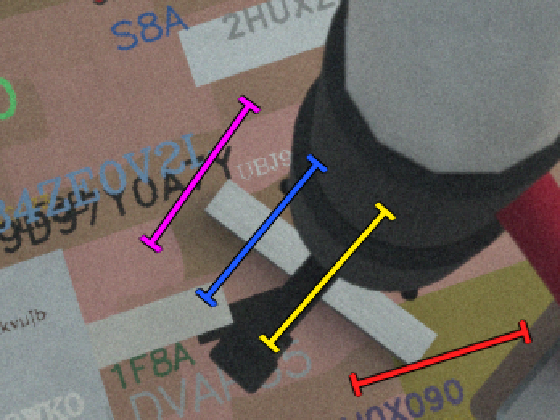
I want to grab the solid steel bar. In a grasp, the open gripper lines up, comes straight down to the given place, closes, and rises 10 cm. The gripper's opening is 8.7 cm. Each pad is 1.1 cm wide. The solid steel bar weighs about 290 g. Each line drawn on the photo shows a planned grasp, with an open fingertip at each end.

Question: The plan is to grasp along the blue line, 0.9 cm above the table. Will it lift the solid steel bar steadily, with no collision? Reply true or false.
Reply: true
